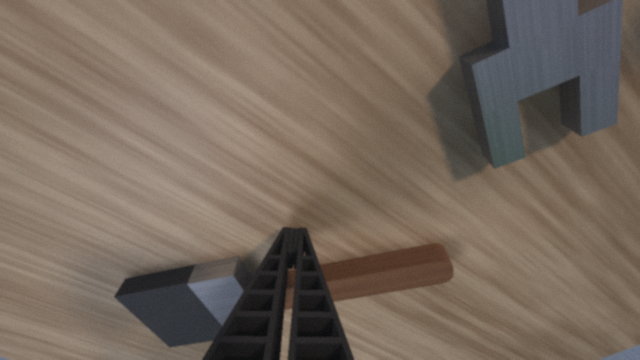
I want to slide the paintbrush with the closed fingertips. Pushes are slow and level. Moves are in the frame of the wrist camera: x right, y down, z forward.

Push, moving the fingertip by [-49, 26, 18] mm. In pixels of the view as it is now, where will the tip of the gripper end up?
[208, 278]

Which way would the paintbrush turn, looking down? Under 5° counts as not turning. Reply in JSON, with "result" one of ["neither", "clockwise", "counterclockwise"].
{"result": "counterclockwise"}

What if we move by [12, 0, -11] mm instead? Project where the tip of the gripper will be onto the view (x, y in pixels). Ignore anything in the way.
[319, 240]
